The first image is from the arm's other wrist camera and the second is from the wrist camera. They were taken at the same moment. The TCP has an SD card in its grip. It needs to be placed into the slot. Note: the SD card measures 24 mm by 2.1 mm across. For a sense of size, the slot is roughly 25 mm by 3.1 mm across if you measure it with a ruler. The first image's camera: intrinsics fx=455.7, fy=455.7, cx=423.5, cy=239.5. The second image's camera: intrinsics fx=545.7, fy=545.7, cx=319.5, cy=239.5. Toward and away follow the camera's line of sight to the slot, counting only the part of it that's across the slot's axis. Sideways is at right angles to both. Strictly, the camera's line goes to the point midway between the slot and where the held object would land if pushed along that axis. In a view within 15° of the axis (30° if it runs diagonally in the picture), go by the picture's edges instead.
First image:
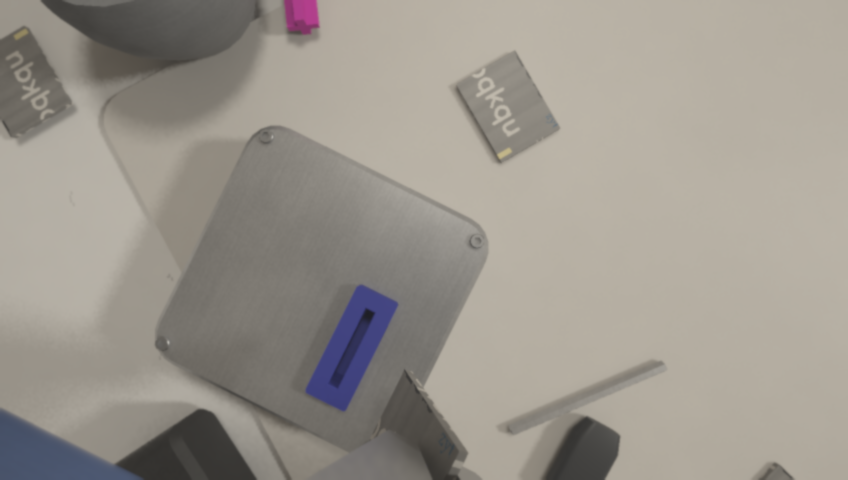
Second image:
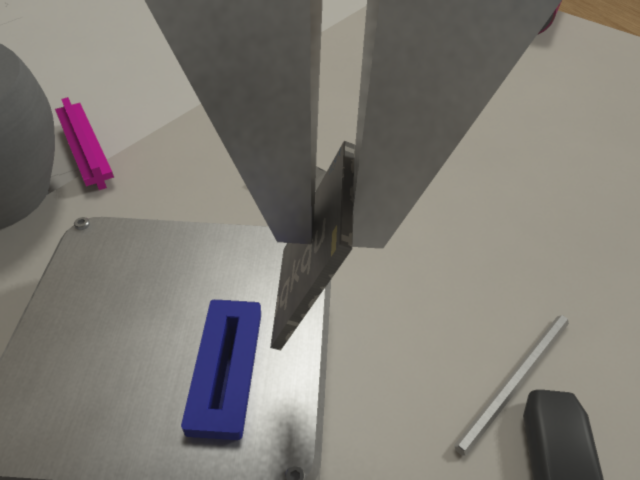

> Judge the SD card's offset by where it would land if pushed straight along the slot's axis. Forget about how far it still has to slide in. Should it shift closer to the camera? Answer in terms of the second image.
No
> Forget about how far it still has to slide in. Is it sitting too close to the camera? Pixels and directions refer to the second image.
Yes
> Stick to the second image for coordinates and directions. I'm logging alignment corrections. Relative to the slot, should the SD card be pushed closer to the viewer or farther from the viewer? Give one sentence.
It should be pushed farther from the viewer.
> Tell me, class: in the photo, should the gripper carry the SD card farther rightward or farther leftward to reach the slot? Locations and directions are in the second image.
It should carry it farther leftward.
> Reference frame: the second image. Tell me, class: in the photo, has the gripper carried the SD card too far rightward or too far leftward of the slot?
It has carried it too far rightward.
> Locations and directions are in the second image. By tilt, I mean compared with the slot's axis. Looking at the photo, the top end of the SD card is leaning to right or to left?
right
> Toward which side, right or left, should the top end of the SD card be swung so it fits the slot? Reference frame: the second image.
left
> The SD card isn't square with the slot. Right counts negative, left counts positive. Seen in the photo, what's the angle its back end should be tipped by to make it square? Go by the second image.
20°
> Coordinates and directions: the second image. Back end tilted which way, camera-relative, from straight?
Toward the camera.
